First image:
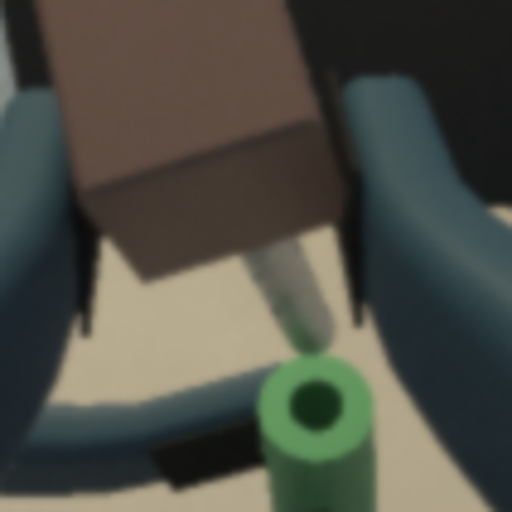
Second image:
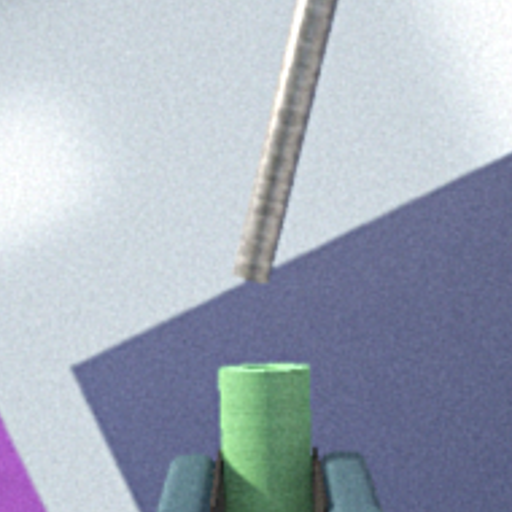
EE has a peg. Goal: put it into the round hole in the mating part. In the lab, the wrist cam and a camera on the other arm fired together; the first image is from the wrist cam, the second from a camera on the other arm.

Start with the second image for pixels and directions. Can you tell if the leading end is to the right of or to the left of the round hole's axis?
left
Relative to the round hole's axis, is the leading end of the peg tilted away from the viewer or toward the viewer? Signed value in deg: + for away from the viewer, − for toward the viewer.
9.0
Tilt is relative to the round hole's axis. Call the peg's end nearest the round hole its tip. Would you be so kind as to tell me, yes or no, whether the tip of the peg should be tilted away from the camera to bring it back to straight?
No
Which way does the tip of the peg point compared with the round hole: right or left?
Left
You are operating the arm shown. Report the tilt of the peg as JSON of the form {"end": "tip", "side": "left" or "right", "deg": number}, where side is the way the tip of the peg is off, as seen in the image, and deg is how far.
{"end": "tip", "side": "left", "deg": 15.5}
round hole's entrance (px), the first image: (316,405)
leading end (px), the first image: (310,329)
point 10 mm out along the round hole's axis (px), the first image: (312,351)
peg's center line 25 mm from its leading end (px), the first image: (269,249)
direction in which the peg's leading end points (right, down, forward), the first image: [0.19, 0.50, 0.84]
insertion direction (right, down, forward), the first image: [0.09, 0.74, 0.67]
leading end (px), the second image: (250,278)
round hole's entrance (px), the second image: (264,367)
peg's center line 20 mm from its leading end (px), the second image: (288,119)
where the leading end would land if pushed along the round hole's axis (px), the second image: (253,367)
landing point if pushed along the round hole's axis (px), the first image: (315,392)
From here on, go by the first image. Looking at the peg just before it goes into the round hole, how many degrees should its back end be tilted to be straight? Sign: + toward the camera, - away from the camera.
-16.7°
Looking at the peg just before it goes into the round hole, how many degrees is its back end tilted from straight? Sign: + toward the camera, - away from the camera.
+16.7°
